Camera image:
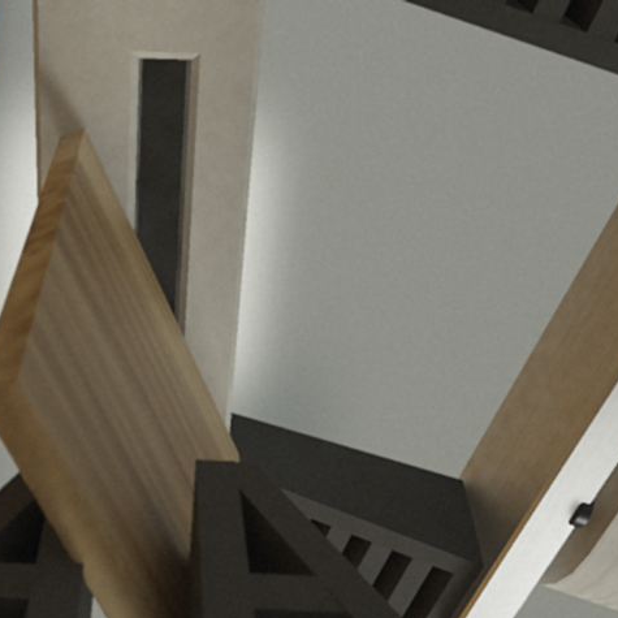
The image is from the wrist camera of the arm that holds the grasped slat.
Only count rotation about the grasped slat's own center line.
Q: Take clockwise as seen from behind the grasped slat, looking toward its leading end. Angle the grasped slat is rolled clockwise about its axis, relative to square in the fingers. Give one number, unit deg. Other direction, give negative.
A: -25
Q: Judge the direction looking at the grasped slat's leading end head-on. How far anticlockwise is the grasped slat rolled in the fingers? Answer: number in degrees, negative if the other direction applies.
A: -25
